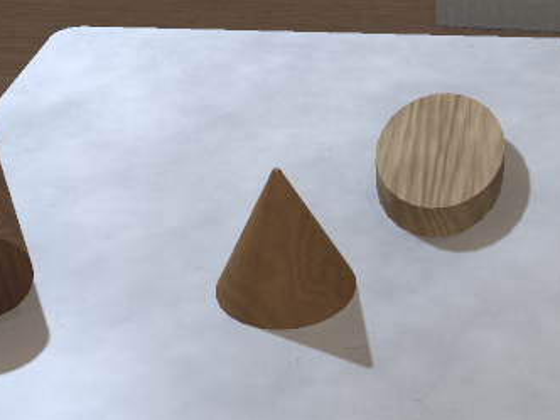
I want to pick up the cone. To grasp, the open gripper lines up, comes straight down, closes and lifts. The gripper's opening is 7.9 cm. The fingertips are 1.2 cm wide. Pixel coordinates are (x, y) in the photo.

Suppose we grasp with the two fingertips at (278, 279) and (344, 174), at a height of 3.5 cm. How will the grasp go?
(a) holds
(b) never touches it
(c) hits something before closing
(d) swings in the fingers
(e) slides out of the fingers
e
